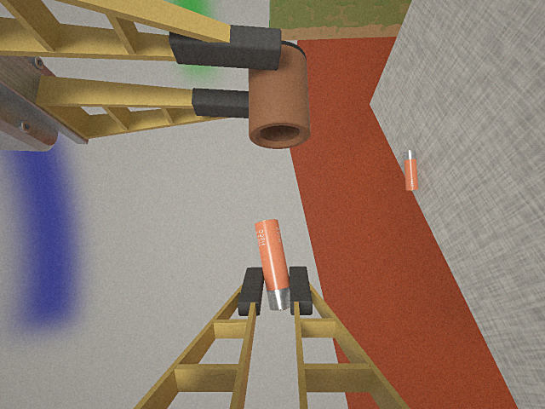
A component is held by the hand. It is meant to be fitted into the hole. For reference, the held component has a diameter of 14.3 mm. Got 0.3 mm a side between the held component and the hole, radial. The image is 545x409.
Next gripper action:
Swing the component's back end 9 deg to the left, pivoting on its tip. Move the component 0.0072 m to the right and 0.0677 m toward the viewer. Then slide it straight in.
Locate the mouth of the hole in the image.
(279, 137)
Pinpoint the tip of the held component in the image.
(266, 221)
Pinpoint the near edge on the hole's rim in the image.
(280, 127)
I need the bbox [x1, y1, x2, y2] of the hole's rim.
[259, 127, 299, 145]
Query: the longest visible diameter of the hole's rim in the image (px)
40
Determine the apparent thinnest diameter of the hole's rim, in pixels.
18
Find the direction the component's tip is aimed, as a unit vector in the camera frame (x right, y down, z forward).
[-0.19, -0.96, 0.19]
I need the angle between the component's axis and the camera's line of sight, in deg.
83
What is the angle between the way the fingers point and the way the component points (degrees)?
64
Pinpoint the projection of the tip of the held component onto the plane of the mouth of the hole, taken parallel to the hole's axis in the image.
(265, 185)
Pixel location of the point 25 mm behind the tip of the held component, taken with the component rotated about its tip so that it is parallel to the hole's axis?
(266, 264)
